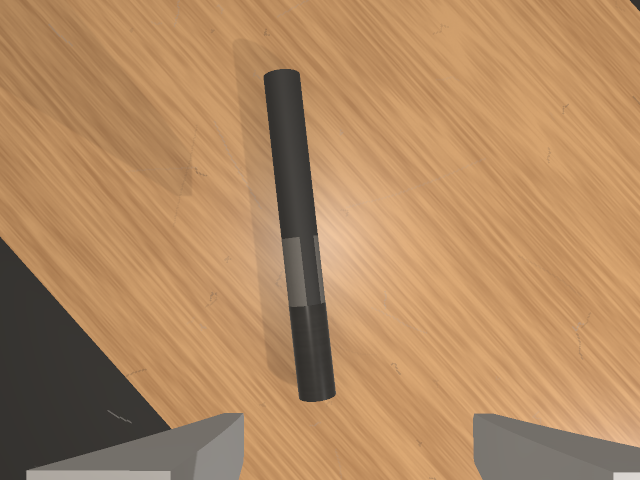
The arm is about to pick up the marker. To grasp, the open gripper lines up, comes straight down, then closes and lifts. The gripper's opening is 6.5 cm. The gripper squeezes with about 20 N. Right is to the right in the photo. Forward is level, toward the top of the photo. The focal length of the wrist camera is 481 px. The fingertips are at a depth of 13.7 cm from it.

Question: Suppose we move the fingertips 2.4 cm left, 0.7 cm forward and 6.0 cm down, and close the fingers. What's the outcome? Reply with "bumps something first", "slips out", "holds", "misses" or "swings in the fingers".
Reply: misses

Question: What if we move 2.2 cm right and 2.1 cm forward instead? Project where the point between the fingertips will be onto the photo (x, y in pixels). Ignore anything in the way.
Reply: [435, 363]

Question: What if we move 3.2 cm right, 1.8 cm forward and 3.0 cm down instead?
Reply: [443, 351]

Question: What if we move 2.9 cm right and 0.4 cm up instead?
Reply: [463, 442]

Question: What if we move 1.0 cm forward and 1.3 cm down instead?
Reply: [355, 388]
